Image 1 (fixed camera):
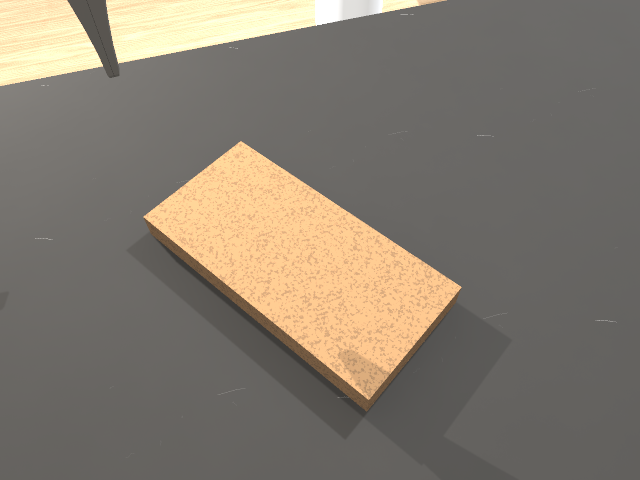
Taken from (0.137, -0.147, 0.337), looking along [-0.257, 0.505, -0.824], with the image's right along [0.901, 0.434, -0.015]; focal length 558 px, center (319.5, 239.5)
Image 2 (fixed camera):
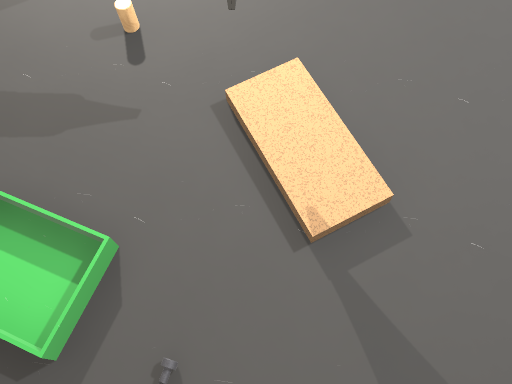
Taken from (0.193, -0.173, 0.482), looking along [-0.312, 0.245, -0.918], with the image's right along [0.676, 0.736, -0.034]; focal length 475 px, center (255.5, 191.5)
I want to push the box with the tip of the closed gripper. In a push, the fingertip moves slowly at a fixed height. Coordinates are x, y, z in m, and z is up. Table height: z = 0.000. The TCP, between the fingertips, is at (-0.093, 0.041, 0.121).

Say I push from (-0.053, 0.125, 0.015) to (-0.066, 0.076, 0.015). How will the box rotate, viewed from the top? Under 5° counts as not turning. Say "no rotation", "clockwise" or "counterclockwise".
counterclockwise
